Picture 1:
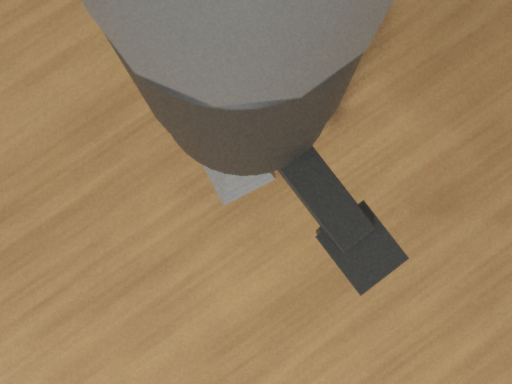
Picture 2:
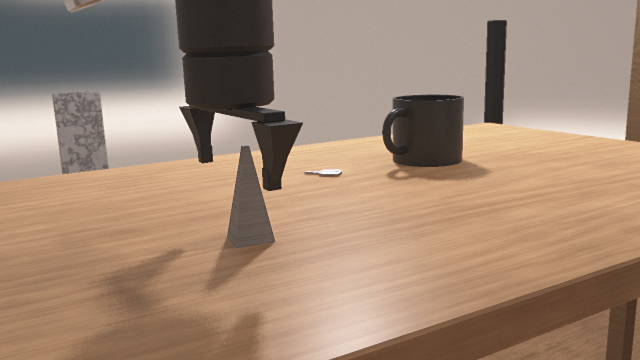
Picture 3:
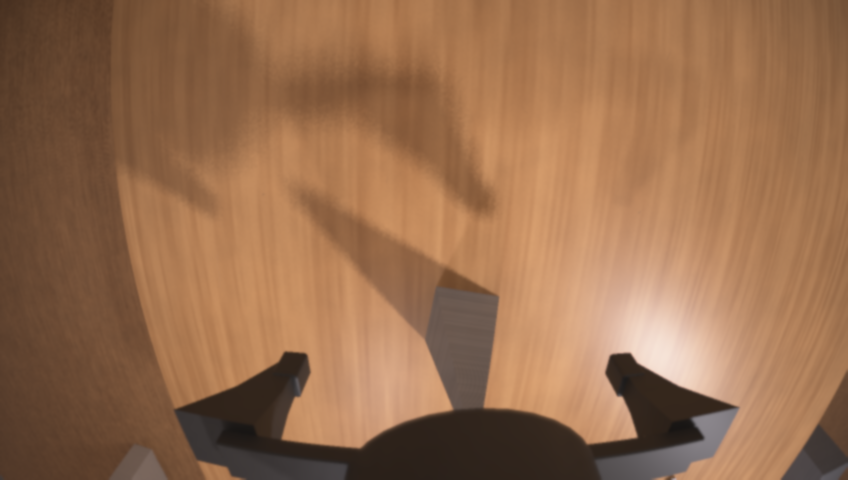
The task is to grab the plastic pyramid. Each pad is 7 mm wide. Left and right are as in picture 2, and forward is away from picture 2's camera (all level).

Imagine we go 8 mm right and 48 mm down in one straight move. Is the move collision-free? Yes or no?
No
